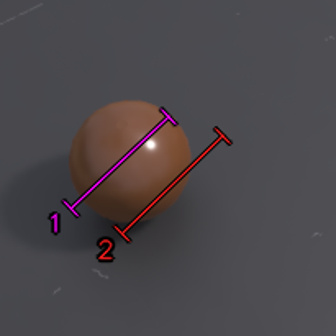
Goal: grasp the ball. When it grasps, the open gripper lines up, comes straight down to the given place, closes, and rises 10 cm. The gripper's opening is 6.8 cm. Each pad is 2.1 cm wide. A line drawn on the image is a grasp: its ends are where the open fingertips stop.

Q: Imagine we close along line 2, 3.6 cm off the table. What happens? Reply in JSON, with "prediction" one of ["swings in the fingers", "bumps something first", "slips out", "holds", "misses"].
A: {"prediction": "slips out"}
